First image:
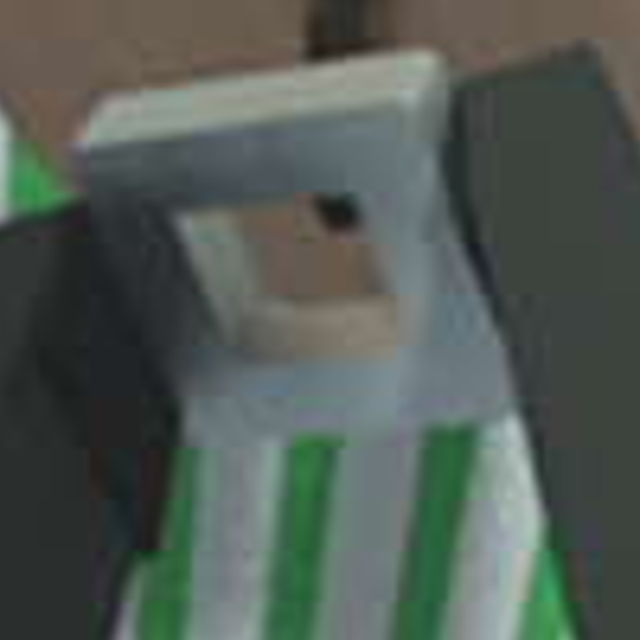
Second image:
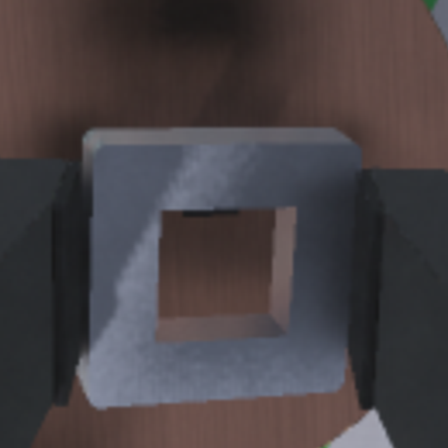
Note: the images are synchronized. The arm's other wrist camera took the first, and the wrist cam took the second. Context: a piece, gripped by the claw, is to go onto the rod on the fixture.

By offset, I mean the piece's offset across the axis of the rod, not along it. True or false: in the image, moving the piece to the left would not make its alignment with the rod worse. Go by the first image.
False

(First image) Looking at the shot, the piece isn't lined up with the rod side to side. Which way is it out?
Left

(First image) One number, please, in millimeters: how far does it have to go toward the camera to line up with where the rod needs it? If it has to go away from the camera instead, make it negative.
-5.5 mm

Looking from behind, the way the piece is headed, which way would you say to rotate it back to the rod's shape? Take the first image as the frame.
Counterclockwise.

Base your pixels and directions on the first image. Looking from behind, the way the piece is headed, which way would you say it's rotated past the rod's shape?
Clockwise.

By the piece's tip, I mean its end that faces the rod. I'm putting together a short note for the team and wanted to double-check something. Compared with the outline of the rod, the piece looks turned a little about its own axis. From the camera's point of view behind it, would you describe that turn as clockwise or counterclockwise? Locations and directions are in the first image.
Clockwise

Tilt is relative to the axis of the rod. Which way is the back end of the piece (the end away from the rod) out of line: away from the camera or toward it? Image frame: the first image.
Toward it

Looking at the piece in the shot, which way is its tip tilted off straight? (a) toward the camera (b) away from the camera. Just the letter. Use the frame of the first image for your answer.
b

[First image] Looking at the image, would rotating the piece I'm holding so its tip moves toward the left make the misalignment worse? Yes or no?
No
